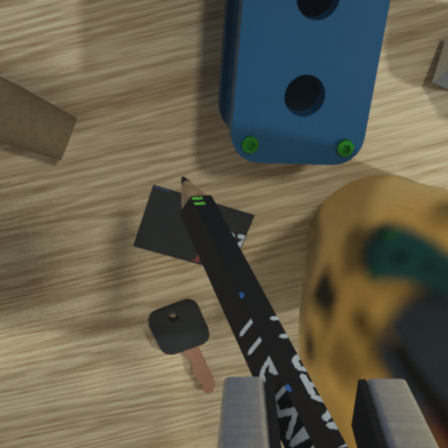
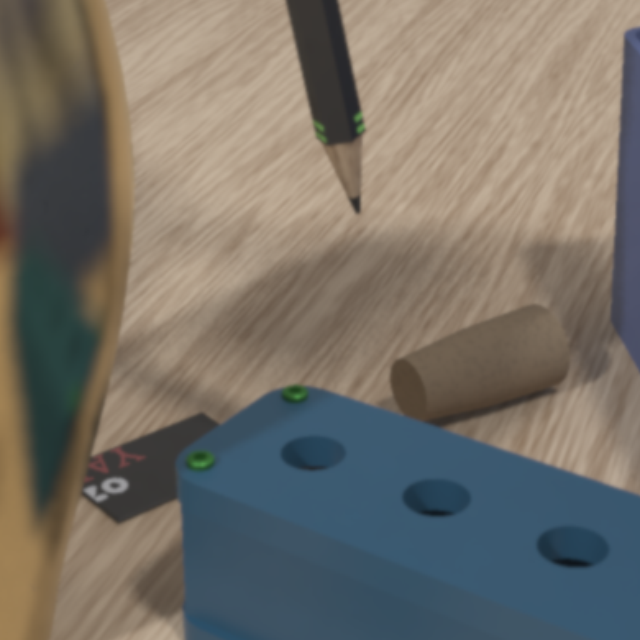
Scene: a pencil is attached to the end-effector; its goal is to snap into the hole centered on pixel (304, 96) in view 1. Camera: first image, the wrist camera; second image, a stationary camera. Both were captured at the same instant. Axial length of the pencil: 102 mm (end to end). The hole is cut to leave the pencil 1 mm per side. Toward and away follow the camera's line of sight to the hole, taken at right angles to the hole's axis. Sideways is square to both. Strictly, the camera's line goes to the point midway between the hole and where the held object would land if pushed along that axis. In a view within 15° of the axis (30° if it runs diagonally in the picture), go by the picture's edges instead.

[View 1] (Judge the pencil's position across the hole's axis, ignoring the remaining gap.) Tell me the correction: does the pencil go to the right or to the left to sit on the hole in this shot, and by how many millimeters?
To the right, 37.6 millimeters
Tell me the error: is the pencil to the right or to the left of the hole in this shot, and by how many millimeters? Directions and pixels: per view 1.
To the left, 37.6 millimeters
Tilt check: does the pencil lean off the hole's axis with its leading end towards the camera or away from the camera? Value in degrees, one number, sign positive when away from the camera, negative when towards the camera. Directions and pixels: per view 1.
-10
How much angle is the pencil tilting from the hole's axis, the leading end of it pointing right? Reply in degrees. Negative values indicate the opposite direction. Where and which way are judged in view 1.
-5
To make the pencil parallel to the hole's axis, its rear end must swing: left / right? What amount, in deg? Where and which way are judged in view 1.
Left, 5 deg
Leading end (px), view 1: [183, 178]
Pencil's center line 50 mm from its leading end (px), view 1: [242, 297]
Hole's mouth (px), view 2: [313, 452]
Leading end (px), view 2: [358, 213]
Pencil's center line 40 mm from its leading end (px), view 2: [316, 21]
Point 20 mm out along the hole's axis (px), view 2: [311, 351]
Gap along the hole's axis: 29.8 mm
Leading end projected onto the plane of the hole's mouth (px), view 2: [359, 352]
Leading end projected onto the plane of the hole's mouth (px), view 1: [176, 140]
